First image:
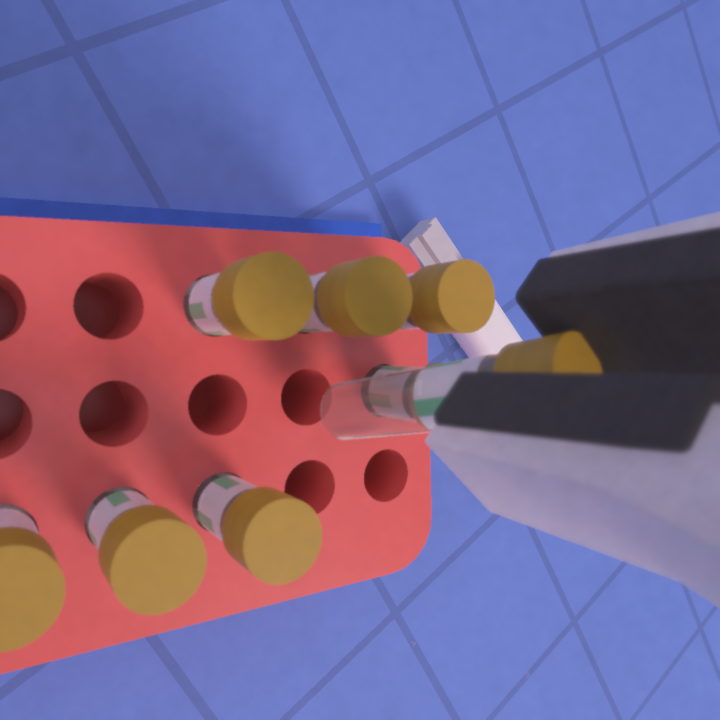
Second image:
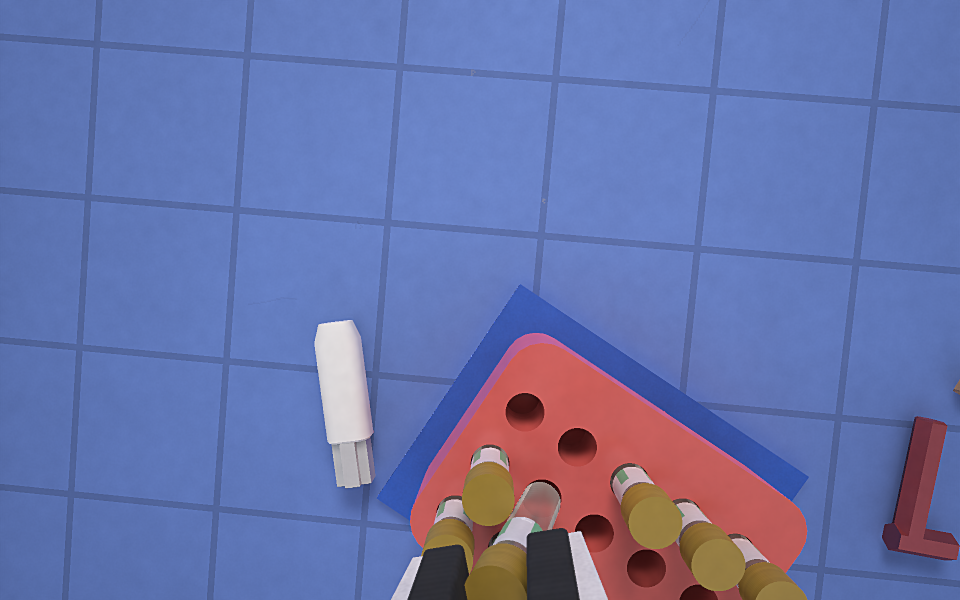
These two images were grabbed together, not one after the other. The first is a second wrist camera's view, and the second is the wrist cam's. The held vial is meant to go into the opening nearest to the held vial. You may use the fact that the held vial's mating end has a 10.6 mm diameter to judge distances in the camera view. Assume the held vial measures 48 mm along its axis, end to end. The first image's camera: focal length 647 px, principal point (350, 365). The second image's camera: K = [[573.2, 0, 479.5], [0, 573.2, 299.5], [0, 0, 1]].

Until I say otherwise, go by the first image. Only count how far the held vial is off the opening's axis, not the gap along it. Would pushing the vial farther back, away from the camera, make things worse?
Yes
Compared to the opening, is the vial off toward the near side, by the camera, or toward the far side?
Toward the far side, 2.8 mm.
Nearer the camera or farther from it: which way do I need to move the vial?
Nearer the camera.
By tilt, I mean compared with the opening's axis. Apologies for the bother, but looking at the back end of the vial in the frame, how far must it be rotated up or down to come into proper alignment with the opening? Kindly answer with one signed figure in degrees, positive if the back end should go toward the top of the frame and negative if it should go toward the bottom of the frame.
-11°
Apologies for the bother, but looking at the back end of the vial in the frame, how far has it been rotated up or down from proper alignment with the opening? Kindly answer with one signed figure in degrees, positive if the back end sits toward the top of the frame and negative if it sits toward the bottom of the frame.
+11°
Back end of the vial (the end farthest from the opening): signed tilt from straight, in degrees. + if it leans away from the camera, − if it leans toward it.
9°
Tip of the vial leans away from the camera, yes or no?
No
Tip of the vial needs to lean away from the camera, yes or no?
Yes
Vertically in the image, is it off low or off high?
Low
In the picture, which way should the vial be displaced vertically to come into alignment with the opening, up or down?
Up
